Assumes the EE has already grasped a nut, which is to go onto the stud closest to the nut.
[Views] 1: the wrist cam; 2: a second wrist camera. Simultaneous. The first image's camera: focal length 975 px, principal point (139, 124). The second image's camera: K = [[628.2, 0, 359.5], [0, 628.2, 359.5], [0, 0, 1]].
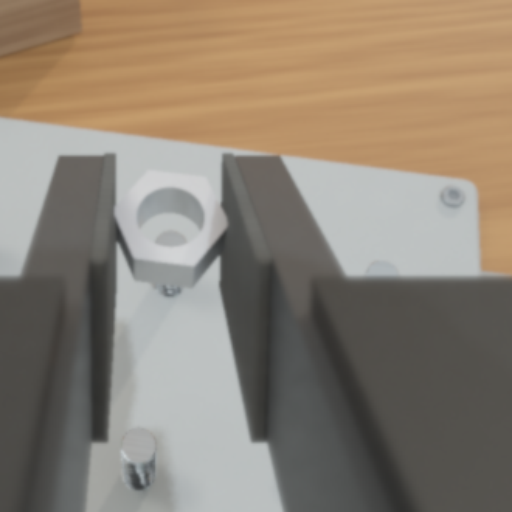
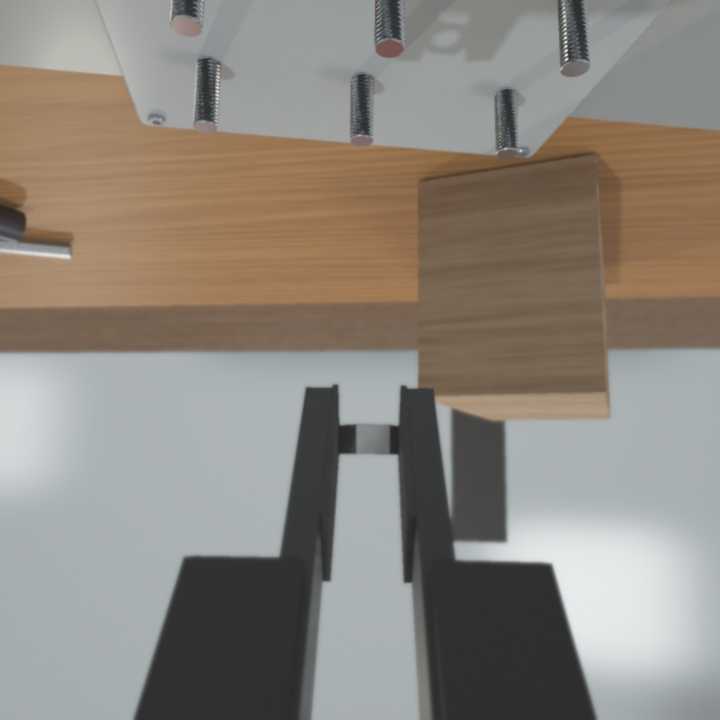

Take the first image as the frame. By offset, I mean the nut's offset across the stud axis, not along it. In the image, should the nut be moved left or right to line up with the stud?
Left
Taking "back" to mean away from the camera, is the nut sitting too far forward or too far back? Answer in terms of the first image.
too far forward
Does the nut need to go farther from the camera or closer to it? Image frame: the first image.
Farther from the camera, by 1.4 mm.
